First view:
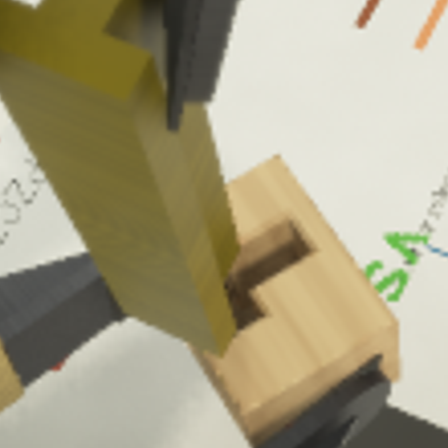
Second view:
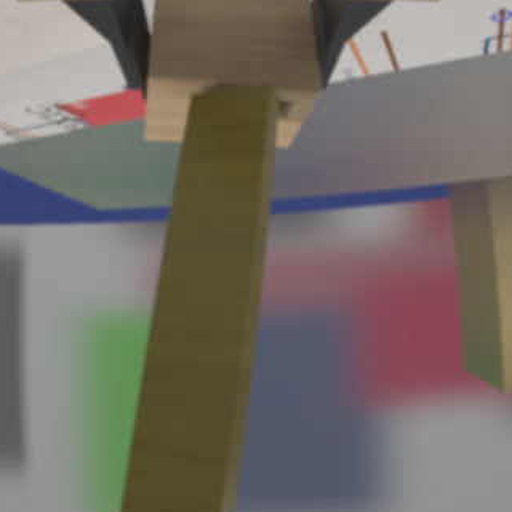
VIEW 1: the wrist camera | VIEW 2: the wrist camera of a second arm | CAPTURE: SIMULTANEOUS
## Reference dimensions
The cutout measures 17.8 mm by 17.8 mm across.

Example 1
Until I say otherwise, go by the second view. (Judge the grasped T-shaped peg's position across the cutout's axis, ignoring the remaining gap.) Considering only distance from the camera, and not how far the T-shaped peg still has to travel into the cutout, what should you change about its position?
Move it farther from the camera
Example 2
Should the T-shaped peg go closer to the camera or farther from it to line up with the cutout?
Farther
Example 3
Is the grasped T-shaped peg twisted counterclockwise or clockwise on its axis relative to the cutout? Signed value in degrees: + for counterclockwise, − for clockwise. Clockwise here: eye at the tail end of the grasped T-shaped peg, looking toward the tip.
33
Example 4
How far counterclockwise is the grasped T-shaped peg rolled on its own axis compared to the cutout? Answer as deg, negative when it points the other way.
33
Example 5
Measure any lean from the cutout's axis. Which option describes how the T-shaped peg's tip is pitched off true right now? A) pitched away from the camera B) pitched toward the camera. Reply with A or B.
A
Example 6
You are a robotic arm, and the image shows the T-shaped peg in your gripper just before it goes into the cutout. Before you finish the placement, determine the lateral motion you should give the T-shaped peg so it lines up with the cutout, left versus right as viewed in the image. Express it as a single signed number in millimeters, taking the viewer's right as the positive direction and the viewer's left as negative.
-1.2 mm
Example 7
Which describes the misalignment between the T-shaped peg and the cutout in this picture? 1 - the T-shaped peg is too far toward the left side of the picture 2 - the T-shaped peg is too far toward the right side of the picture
2
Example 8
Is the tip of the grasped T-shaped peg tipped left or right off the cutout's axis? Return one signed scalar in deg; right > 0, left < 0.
8
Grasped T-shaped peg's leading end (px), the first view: (197, 288)
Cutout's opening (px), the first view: (252, 260)
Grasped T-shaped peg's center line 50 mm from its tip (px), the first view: (156, 176)
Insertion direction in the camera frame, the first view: [0.22, 0.50, 0.83]
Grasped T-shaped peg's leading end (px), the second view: (246, 111)
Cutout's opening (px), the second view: (241, 119)
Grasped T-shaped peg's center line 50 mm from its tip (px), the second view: (214, 359)
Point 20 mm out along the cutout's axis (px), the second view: (243, 204)
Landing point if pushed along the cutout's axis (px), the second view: (245, 97)
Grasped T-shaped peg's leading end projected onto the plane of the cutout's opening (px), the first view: (200, 296)
